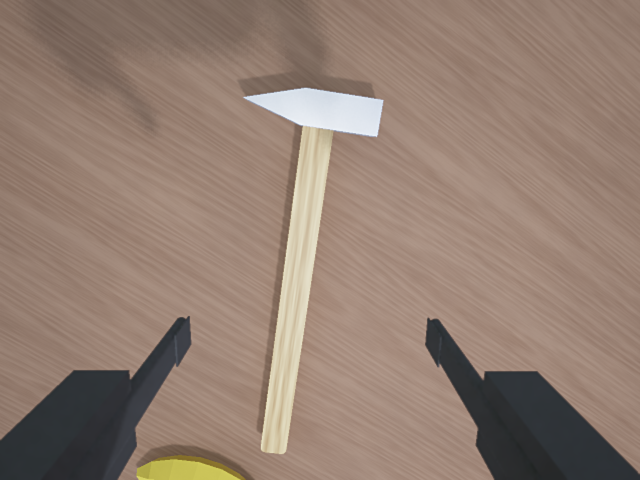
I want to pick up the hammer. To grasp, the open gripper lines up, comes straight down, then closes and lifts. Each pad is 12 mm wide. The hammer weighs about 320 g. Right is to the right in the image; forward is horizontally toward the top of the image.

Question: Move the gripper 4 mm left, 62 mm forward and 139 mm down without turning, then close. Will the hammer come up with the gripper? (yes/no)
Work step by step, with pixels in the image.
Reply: Open fingertips: [236, 156] and [369, 158]
Their height above the table: 8 mm
Way in: clear.
The fingers overlap it by 9 mm from their tips.
Width at the pads: 21 mm
Once gripped, the pads press on it about 5° from head-on.
Weight: about 320 g
Center of mass: [319, 144], 9 mm horizontally from the middle of where it's gripped
The pads can hold that.
Answer: yes

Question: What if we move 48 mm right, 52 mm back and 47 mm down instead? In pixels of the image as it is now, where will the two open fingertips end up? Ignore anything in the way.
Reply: [314, 379] and [484, 379]

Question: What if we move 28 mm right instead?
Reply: [262, 329] and [496, 330]
